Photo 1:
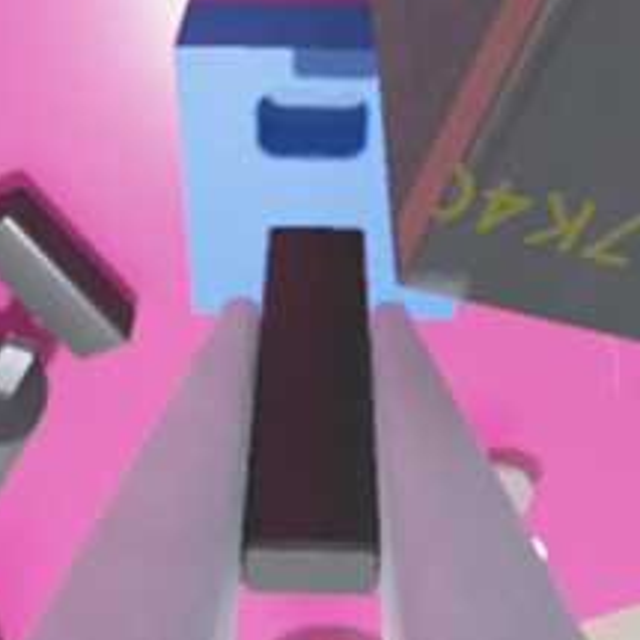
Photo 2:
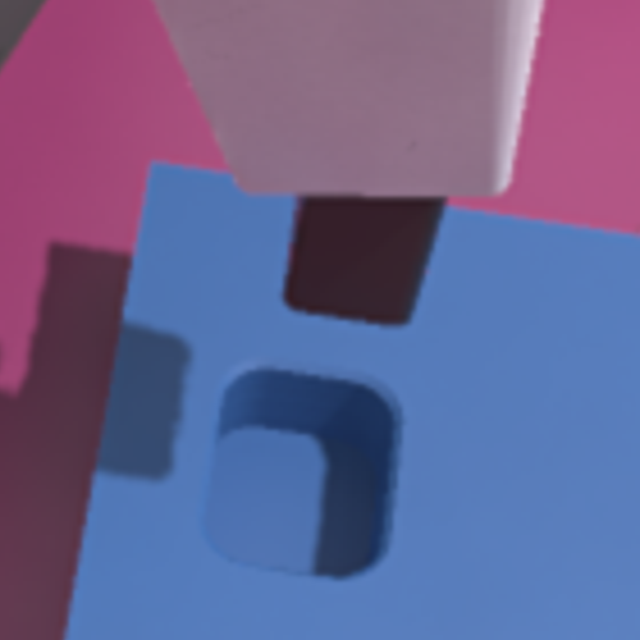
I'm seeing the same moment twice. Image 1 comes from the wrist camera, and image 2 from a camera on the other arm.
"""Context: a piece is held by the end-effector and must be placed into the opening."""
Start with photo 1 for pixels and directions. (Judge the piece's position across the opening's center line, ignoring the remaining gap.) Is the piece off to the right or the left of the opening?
It's off to the right.
